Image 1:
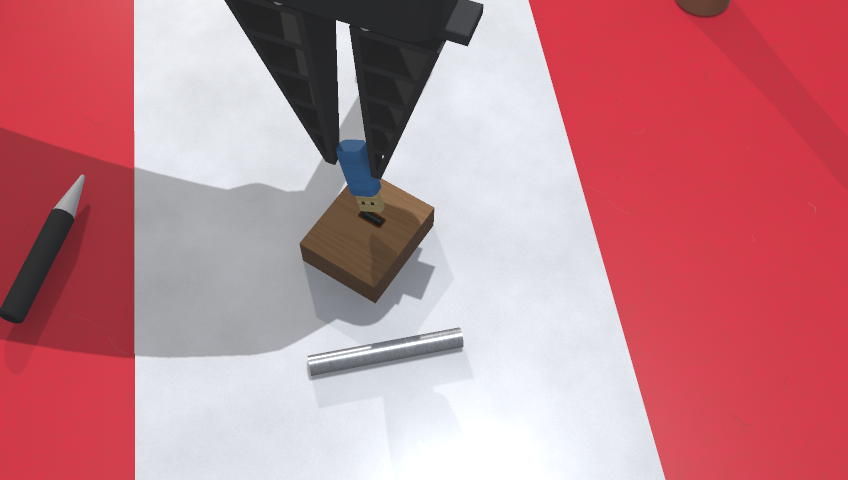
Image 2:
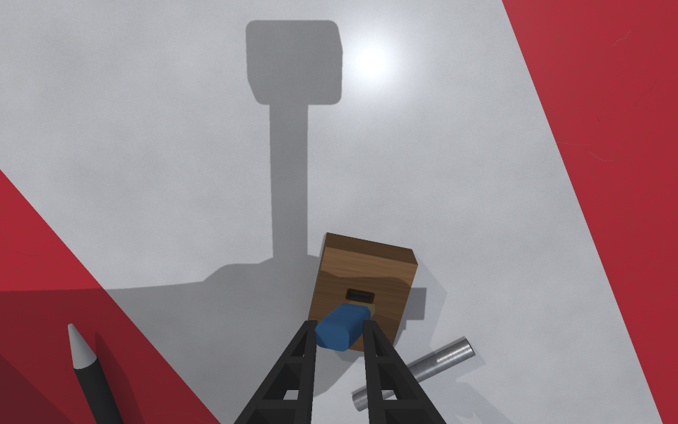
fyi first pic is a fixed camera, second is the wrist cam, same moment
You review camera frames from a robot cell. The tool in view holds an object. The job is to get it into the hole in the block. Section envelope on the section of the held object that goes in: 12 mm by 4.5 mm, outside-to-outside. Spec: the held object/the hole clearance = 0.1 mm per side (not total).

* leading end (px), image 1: (372, 209)
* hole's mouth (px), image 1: (371, 217)
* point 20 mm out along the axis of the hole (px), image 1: (370, 196)
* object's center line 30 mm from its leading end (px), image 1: (356, 161)
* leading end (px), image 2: (362, 306)
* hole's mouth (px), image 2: (360, 296)
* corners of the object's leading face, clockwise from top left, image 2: (351, 300), (375, 304), (374, 313), (350, 309)
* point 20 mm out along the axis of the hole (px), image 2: (362, 319)
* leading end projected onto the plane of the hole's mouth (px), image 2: (361, 296)
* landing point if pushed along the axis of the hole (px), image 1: (373, 218)
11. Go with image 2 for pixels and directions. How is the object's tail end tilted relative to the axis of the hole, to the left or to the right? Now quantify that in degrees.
left, 19°
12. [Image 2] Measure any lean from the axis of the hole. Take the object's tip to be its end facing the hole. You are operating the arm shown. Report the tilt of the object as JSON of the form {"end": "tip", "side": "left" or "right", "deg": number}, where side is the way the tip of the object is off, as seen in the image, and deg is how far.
{"end": "tip", "side": "right", "deg": 19}
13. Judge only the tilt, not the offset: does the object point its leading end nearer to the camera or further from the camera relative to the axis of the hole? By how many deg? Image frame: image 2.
further, 17°
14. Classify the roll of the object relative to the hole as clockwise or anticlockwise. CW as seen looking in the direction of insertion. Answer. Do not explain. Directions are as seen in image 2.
anticlockwise
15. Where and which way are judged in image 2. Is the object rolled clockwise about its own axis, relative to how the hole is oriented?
no
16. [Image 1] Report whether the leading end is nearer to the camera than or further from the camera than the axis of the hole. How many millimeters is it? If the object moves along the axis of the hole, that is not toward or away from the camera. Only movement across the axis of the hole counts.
nearer, 0.6 mm
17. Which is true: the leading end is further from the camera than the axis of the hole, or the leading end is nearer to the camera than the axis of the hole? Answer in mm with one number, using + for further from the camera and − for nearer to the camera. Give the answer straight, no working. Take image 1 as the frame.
-0.6
